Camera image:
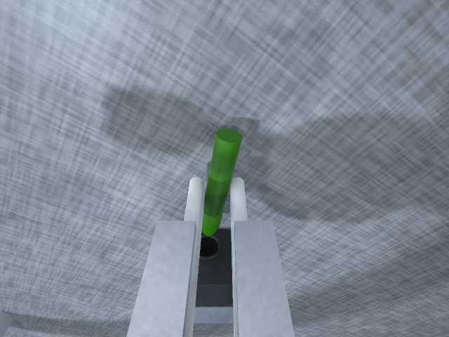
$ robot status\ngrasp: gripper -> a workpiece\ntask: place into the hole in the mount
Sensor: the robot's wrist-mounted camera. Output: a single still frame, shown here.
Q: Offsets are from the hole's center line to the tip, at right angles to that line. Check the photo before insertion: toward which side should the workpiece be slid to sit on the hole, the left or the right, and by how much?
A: The left, 2.0 mm
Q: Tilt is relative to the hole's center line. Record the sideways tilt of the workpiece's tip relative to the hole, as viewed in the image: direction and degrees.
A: Left, 9.9°
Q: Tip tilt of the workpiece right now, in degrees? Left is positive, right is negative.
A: +9.9°
